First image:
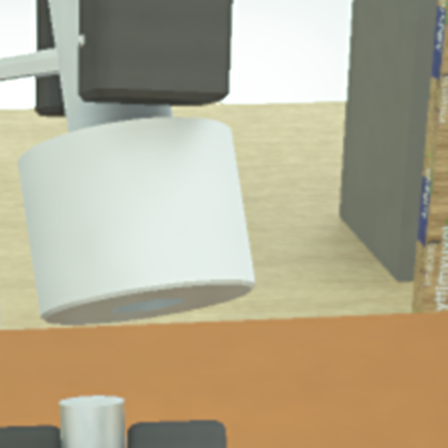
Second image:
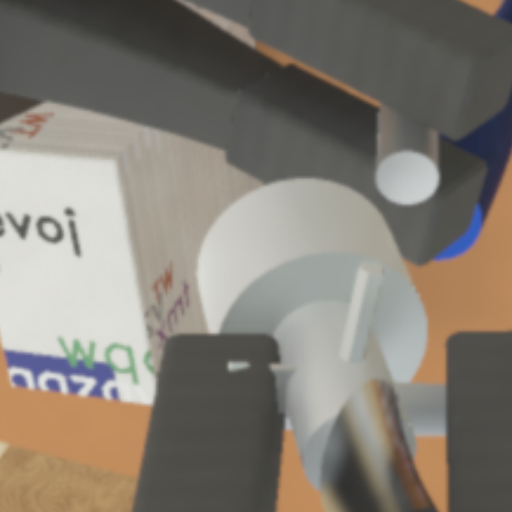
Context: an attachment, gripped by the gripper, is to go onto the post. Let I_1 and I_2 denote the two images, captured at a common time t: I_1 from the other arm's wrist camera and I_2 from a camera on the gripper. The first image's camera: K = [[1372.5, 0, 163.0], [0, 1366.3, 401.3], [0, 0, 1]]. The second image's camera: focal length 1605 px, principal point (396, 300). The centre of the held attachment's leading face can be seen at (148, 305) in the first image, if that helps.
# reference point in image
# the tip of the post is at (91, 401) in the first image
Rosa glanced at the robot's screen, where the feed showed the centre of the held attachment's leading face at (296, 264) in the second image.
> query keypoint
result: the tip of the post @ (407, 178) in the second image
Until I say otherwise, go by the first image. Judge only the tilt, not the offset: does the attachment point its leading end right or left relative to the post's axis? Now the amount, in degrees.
right, 6°
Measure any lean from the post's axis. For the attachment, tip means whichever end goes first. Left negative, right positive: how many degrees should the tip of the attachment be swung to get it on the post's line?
-6°
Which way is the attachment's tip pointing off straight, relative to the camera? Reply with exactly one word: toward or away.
toward
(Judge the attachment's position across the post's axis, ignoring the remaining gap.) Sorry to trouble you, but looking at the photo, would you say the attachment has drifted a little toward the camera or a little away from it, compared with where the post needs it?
toward
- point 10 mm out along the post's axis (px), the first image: (86, 284)
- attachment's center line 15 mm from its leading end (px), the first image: (119, 118)
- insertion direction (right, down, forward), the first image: [0.03, 0.99, 0.16]
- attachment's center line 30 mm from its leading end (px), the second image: (368, 481)
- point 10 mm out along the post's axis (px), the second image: (405, 242)
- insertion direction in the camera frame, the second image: [0.02, -0.60, 0.80]
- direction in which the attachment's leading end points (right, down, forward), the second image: [-0.22, -0.52, 0.82]
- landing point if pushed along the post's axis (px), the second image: (303, 208)
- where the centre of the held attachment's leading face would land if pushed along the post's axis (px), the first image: (152, 416)
